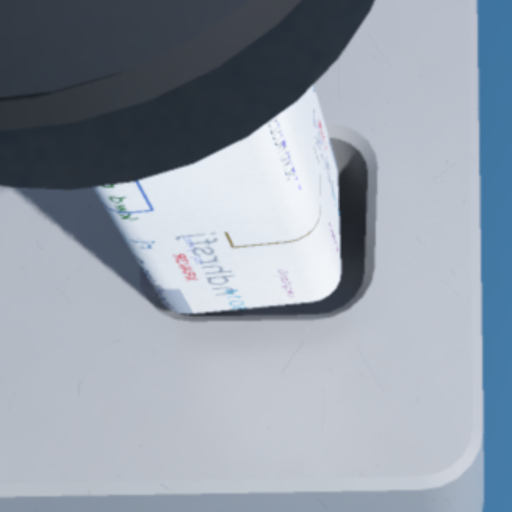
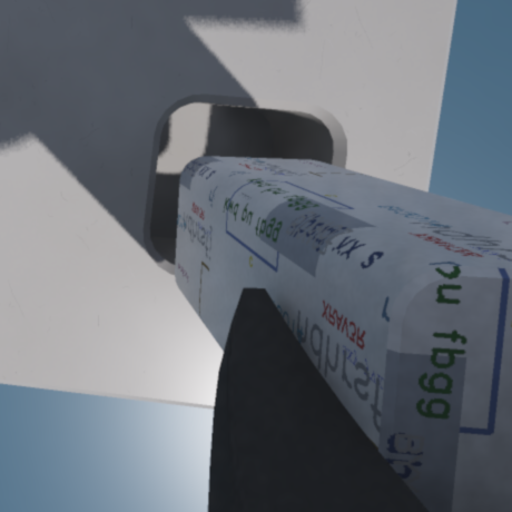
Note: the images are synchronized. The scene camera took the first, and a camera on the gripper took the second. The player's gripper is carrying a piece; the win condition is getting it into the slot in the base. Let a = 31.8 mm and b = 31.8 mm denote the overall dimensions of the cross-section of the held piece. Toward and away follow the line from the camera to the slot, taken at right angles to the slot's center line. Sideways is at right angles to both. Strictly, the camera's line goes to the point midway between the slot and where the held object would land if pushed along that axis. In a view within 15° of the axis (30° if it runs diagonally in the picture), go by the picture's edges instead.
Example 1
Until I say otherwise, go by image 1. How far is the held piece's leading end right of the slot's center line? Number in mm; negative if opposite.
-2.4
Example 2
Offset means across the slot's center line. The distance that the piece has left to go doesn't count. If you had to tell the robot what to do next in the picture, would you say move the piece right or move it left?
I'd say move it right.
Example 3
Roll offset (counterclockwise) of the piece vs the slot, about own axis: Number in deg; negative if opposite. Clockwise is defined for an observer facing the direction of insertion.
+4
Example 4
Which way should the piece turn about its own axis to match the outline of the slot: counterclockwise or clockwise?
Clockwise
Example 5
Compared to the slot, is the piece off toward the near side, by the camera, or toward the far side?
Toward the near side, 6.8 mm.
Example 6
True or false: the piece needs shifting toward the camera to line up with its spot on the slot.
False
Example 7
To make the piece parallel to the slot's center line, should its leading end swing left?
Yes
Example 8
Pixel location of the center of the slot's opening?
(261, 217)
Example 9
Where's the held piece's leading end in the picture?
(251, 229)
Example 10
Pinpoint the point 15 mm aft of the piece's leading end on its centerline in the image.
(232, 186)
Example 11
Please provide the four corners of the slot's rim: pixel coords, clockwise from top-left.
(168, 133), (368, 130), (362, 309), (145, 312)
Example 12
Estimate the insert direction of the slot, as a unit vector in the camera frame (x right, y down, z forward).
[-0.01, 0.50, 0.87]
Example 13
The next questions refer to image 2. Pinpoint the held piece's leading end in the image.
(252, 230)
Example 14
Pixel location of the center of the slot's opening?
(243, 191)
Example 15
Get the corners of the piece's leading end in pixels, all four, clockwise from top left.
(183, 158), (332, 163), (321, 302), (176, 293)
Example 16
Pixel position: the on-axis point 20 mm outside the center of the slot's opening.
(281, 207)
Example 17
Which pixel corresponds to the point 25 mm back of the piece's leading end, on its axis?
(298, 261)
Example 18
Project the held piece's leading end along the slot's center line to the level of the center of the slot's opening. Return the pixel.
(238, 222)
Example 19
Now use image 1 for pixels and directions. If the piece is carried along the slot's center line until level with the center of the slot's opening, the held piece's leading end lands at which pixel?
(257, 251)
